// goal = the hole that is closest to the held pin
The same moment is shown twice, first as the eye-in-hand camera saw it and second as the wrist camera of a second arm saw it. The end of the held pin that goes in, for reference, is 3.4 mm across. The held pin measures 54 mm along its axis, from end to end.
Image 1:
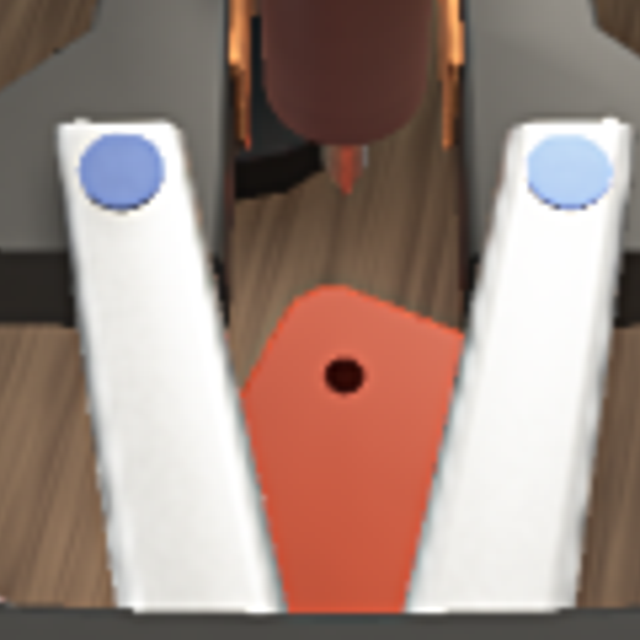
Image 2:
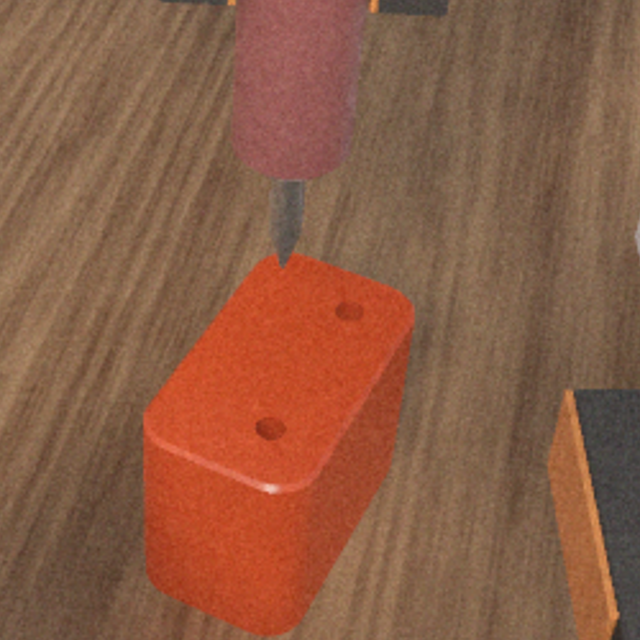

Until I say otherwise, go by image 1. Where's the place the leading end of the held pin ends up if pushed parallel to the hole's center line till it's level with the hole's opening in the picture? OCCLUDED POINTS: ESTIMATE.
[345, 346]
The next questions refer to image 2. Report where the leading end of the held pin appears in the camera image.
[282, 266]
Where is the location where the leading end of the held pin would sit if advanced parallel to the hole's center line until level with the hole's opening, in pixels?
[269, 447]
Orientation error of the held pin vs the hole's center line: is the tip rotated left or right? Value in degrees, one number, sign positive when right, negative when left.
0
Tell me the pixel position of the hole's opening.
[270, 428]
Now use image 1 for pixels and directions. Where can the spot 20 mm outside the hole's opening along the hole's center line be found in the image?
[344, 276]
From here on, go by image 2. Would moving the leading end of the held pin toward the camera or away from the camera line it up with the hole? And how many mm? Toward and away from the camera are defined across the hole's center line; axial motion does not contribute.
away, 3.0 mm
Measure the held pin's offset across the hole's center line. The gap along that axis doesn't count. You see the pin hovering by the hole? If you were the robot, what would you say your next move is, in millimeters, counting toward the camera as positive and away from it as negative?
-3.0 mm
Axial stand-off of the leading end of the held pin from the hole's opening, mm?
28.7 mm
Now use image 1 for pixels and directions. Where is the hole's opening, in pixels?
[344, 375]
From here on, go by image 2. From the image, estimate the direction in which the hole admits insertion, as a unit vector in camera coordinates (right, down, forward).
[-0.03, 0.70, 0.71]
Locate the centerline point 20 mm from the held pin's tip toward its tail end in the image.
[293, 112]
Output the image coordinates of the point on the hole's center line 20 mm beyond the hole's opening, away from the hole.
[279, 307]
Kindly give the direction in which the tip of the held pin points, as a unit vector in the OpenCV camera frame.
[-0.03, 0.70, 0.72]
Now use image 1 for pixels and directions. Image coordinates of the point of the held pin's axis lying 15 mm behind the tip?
[345, 88]
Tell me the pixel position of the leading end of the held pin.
[345, 192]
